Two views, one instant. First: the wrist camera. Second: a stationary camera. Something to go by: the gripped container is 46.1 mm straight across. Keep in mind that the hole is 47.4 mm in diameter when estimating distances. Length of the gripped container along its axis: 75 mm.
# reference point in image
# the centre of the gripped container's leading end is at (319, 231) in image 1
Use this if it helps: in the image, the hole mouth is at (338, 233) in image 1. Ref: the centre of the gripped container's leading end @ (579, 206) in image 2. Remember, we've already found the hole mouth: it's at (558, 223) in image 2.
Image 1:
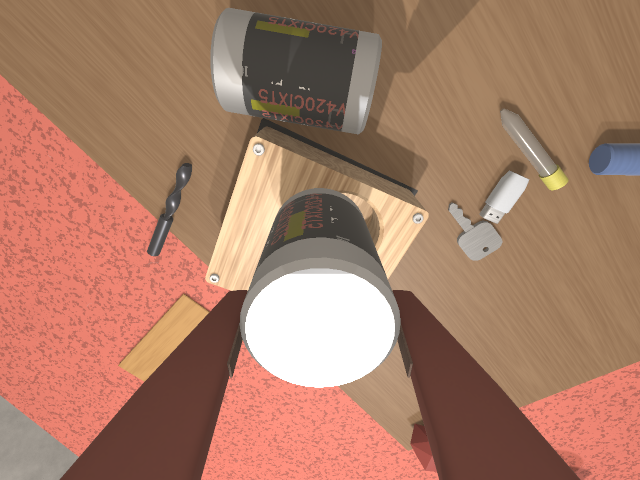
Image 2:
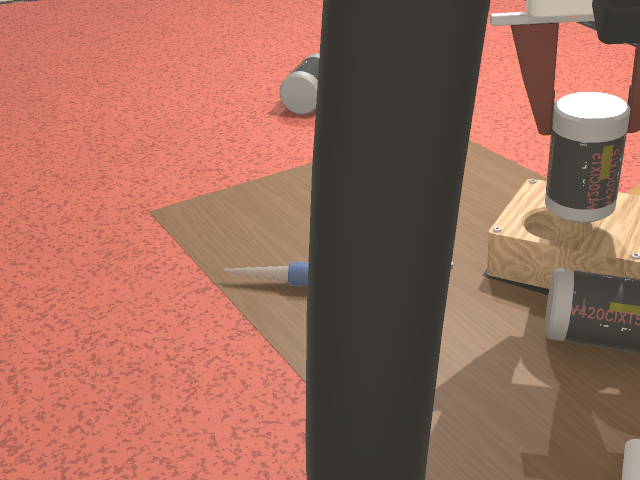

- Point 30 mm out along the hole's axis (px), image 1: (342, 260)
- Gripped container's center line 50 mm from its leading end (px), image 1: (319, 285)
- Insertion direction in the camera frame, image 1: [0.00, -0.46, 0.89]
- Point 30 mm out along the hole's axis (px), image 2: (561, 185)
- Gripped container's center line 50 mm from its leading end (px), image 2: (587, 140)
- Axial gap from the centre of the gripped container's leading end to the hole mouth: 19 mm
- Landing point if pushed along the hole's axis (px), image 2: (576, 229)
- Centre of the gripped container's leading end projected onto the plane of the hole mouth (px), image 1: (319, 217)

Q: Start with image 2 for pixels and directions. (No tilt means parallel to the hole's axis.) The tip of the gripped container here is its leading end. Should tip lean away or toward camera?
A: toward

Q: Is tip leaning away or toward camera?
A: away

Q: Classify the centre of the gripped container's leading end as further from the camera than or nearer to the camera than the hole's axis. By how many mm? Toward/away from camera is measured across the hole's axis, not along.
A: Nearer, 8 mm

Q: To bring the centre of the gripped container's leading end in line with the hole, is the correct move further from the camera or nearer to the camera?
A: Further

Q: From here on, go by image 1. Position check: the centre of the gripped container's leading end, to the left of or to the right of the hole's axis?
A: Left
